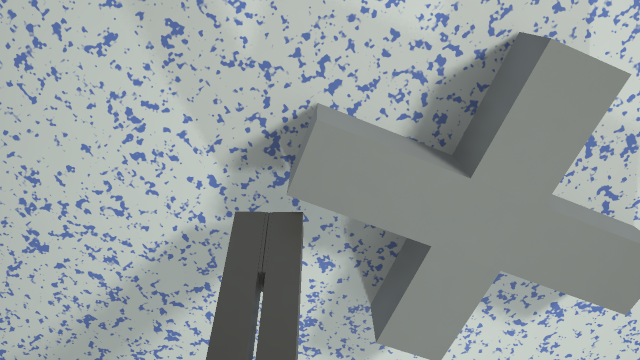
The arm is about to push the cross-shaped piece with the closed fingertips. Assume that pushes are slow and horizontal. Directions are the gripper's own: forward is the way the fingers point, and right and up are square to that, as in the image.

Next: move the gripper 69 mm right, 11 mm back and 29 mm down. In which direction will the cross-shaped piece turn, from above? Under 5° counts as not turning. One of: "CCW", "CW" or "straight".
CCW

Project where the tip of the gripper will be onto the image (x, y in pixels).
[465, 300]

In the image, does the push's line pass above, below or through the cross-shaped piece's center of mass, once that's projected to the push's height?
Below it
